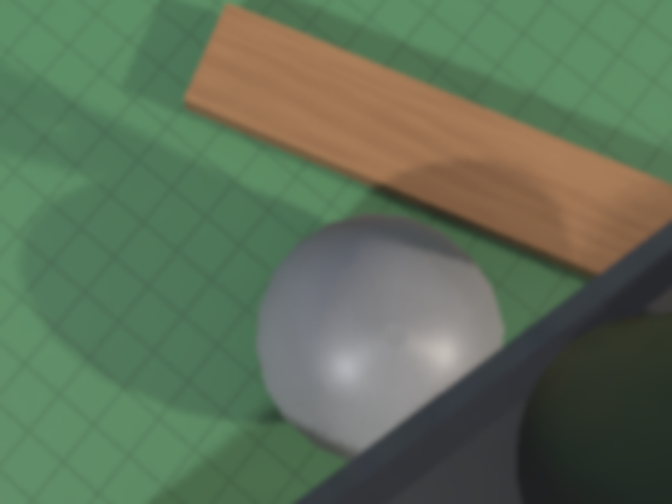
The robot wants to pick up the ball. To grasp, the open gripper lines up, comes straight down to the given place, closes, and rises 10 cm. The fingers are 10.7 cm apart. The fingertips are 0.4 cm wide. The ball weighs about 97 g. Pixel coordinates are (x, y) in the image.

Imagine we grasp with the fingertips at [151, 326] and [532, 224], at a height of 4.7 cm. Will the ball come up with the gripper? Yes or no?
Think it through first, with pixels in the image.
Way in: clear.
The fingers overlap it by 1.6 cm from their tips.
They meet a corner or a slope.
That's too steep for friction to hold.
Answer: No
